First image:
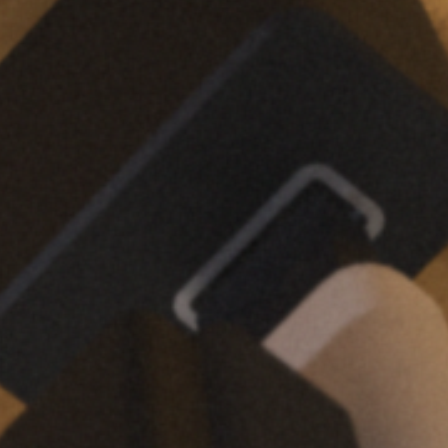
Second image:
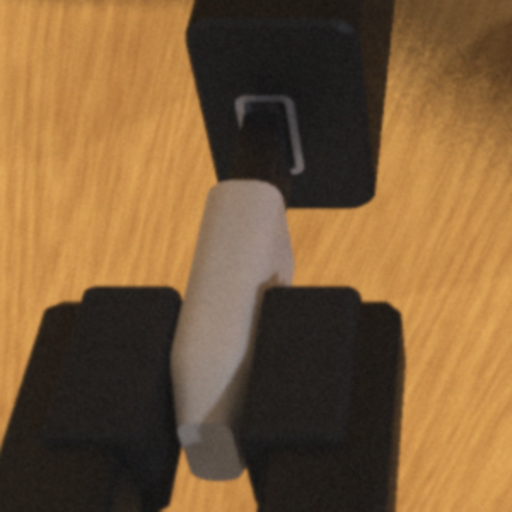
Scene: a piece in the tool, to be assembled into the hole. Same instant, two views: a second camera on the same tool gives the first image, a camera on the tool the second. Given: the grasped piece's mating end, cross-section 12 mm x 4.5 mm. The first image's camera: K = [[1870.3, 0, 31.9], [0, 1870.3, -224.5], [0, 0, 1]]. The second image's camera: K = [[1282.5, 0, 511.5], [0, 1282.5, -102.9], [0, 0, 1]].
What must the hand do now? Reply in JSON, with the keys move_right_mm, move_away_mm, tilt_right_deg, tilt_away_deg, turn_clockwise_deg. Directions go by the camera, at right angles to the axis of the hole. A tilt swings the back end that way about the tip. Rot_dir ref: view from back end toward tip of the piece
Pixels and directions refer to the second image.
{"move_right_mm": 0.0, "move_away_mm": 0.0, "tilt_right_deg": 0, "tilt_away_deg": 0, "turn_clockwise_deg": 0}

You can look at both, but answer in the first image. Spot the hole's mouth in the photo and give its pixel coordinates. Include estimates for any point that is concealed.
[278, 262]

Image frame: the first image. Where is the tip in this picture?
[280, 274]

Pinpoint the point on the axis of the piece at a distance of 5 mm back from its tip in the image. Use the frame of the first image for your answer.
[290, 317]

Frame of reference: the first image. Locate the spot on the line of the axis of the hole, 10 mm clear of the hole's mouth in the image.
[298, 351]

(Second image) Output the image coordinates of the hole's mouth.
[270, 135]

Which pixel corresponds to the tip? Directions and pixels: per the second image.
[268, 144]

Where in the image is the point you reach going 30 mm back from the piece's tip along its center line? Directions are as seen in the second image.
[225, 373]

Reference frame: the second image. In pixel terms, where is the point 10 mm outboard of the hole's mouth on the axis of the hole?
[257, 203]

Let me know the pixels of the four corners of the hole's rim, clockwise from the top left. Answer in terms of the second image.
[242, 101], [285, 101], [296, 169], [256, 169]

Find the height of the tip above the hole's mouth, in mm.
1 mm

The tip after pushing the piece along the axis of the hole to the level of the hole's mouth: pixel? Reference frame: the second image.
[270, 135]

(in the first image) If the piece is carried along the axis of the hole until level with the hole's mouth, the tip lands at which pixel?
[278, 262]

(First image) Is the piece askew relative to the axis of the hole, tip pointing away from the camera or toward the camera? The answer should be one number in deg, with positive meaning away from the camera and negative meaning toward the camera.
0
